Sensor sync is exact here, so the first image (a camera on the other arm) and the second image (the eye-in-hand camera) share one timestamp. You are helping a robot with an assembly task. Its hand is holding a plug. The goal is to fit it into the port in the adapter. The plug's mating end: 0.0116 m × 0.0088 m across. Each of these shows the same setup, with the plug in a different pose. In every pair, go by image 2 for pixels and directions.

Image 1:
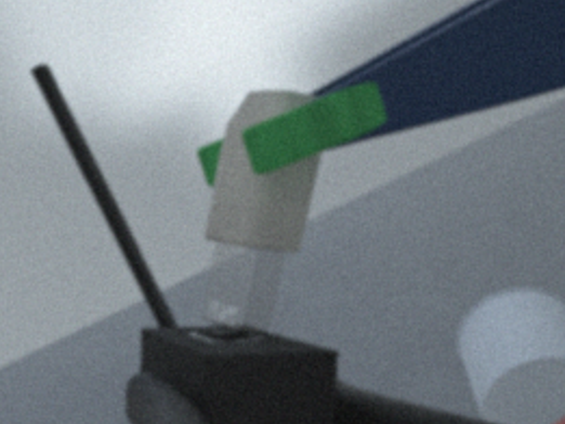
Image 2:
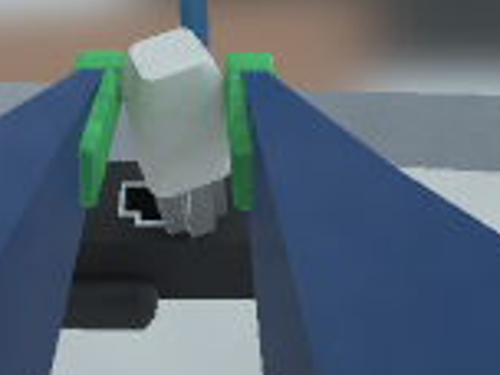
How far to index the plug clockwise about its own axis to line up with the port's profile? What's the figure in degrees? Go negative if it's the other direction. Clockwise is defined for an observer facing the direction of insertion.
+20.8
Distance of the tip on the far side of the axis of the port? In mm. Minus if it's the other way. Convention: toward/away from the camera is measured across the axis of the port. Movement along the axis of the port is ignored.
-5
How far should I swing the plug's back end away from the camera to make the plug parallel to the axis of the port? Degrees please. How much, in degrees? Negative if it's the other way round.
+8.6

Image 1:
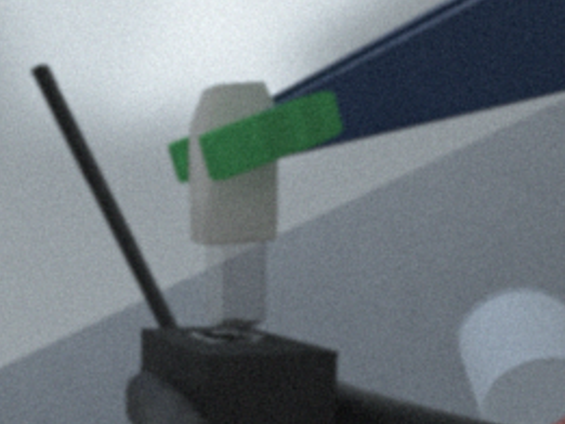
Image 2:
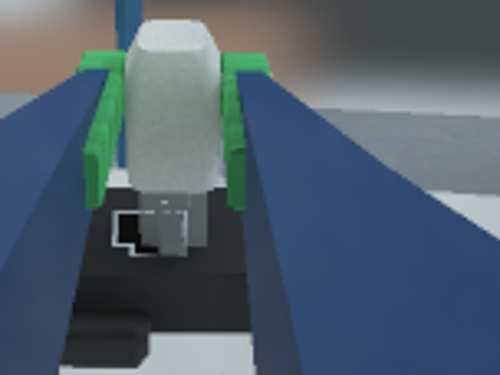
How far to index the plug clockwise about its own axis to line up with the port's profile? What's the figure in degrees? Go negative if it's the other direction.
-3.0
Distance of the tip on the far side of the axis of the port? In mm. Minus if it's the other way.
-3
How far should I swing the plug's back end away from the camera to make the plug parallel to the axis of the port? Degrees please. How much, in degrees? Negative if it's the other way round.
-2.3
